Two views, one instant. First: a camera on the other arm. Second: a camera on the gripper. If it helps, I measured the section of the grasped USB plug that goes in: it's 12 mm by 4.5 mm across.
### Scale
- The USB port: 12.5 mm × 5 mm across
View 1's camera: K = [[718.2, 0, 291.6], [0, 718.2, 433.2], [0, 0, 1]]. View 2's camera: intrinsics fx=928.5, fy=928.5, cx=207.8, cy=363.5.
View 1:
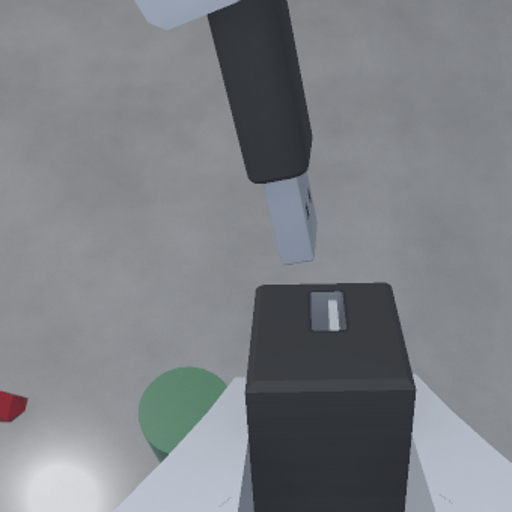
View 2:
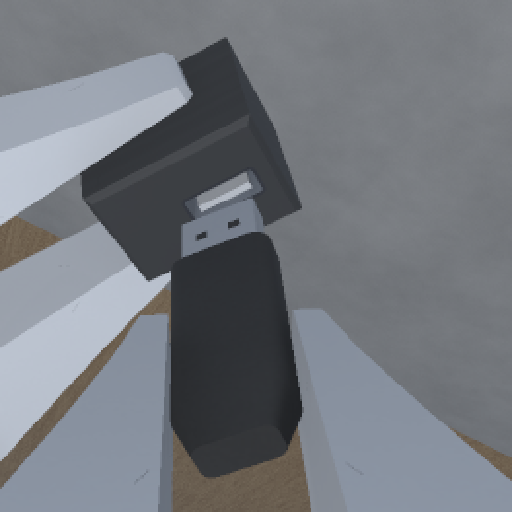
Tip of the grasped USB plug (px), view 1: (300,244)
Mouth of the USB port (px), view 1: (327,310)
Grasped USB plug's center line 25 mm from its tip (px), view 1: (259,53)
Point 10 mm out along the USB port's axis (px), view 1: (328,247)
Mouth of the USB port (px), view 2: (223,196)
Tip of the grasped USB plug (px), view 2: (222,221)
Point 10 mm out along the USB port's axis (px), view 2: (233,234)
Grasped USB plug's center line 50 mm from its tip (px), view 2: (238,447)
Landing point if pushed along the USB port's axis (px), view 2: (212,180)
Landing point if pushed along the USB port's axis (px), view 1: (301,311)
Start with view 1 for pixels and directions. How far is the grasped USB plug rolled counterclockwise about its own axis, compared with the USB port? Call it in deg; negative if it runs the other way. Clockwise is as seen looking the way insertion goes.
-4
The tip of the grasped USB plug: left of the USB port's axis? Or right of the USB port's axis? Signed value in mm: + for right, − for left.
-3.9
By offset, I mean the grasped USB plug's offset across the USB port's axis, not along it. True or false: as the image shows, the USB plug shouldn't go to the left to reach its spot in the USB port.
True
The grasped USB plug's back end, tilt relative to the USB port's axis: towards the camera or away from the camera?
Towards
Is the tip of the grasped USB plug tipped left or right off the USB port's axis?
Right
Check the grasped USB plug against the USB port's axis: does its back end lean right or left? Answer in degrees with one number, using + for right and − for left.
-11
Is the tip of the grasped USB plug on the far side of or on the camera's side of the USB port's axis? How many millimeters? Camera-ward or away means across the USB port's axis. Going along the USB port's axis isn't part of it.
Camera's side, 0.3 mm
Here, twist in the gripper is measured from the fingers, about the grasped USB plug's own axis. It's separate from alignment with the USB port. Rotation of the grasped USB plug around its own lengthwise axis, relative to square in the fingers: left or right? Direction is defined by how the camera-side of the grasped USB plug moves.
Right
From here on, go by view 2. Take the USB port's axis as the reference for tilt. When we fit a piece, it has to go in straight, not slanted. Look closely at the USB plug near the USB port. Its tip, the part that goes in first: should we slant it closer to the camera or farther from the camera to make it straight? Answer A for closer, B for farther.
A
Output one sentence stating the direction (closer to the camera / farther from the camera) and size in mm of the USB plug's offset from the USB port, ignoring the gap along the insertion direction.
The USB plug is 3.7 mm closer to the camera.
